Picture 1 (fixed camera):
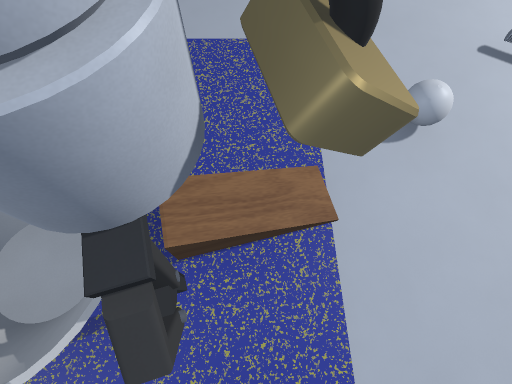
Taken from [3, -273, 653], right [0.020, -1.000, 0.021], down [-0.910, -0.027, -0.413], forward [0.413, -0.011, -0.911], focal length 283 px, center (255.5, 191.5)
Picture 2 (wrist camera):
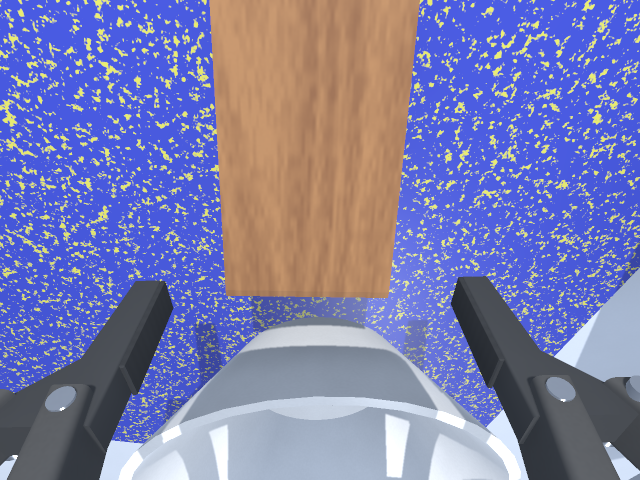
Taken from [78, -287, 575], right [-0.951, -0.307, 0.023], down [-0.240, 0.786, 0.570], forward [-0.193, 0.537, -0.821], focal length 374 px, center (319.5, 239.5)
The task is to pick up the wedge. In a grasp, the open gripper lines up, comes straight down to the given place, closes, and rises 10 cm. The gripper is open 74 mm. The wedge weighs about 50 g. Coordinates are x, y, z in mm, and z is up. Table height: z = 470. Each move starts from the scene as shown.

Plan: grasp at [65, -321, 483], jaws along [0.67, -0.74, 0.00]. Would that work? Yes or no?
No

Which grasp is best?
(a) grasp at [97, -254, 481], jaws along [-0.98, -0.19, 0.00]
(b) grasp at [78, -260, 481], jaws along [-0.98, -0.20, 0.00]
(b)

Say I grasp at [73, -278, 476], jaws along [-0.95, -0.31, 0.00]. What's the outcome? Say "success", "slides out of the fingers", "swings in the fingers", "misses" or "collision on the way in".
success

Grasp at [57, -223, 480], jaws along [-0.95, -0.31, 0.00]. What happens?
It's held firmly, and lifts cleanly.

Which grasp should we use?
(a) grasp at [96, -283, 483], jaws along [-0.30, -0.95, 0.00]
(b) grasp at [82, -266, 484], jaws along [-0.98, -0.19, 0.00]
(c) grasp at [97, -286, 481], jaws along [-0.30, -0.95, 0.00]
(b)

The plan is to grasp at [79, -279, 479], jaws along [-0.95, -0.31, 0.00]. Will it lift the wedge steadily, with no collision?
Yes.

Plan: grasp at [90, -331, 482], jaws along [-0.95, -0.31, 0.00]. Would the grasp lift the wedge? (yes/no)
no

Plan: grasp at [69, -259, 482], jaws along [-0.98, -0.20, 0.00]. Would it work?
Yes.
